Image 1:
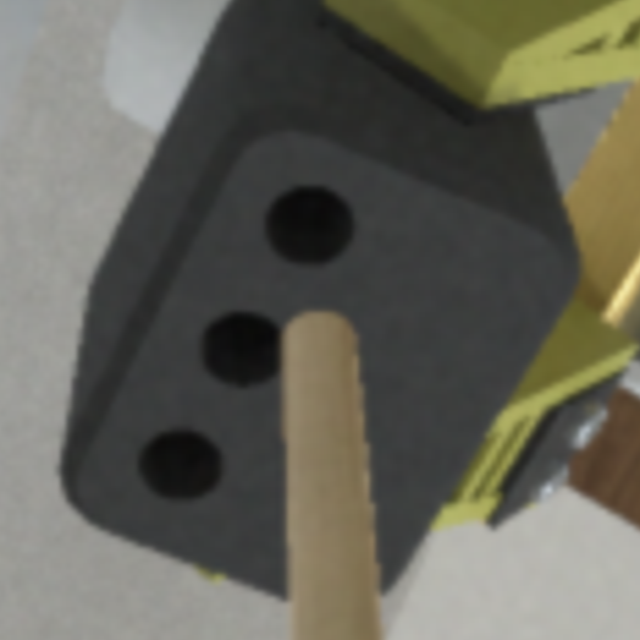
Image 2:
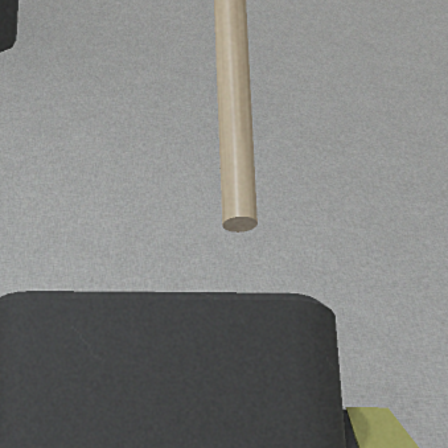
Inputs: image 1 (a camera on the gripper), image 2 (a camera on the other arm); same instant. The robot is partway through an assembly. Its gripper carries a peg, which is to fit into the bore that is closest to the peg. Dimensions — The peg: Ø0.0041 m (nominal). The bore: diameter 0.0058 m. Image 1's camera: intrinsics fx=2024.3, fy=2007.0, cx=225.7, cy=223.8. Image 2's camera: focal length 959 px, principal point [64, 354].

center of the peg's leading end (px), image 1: [319, 342]
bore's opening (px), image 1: [309, 226]
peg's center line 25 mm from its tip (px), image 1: [335, 613]
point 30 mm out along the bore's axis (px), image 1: [323, 487]
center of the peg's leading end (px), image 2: [239, 224]
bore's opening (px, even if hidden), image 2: [241, 351]
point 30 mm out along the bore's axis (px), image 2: [231, 120]
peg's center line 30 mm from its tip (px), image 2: [230, 13]
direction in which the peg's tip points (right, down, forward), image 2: [-0.02, 0.94, -0.33]
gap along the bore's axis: 0.0158 m
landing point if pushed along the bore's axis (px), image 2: [245, 351]
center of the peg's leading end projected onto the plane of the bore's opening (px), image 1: [312, 220]
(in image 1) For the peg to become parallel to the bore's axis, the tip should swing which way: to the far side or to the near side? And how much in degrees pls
0°
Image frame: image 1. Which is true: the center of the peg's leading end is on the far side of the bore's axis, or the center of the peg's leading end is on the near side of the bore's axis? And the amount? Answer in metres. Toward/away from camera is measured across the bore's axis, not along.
near side, 0.0004 m
